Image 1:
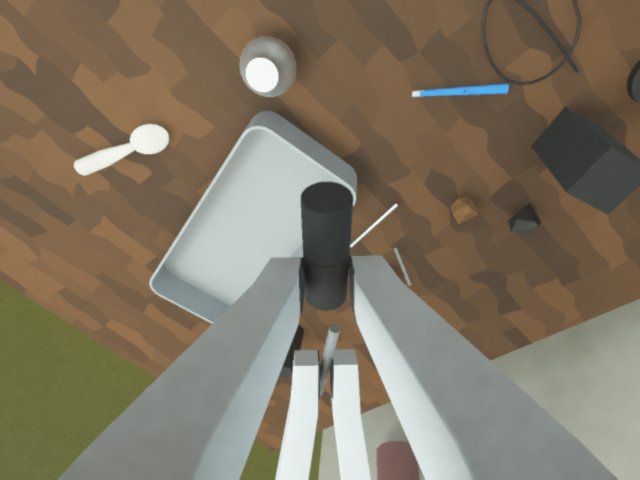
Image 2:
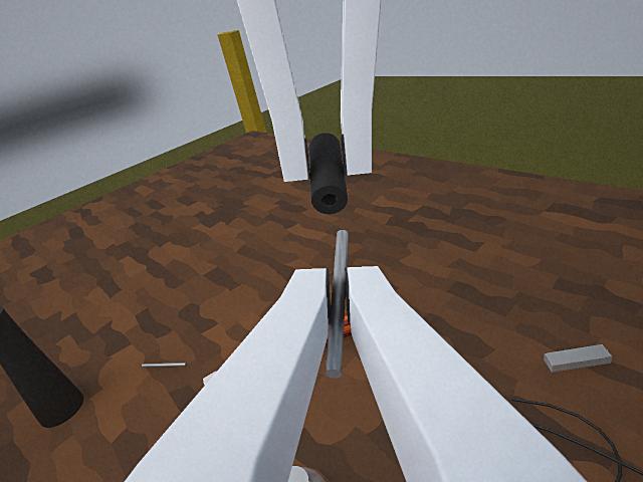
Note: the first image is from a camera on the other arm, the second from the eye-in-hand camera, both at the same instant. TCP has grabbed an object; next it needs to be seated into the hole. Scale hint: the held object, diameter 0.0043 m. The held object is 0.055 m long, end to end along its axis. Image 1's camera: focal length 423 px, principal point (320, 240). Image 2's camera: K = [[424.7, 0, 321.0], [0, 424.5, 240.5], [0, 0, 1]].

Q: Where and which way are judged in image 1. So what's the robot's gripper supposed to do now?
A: Tilt the object's back end 7° right, pivoting on its tip. Shift the object 4 mm left. Then guide it straight in.

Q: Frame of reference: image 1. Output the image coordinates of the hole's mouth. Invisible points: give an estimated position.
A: (325, 294)

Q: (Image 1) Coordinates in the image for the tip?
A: (334, 328)

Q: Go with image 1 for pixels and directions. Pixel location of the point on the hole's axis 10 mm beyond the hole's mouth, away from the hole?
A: (325, 311)

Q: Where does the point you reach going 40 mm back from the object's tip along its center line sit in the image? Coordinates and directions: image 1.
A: (322, 377)

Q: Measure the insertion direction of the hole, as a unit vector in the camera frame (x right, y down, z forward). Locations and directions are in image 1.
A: [0.00, -0.70, -0.71]

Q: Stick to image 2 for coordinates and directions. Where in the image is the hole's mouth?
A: (329, 200)

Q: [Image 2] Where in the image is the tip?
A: (342, 234)

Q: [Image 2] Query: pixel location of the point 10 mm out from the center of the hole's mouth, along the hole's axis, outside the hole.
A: (330, 215)

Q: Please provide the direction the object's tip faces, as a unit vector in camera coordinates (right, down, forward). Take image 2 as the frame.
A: [0.08, -0.67, 0.74]

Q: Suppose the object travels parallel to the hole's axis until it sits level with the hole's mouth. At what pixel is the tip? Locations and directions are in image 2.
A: (338, 199)

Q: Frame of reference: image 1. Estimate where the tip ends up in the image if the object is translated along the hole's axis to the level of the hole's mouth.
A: (336, 294)
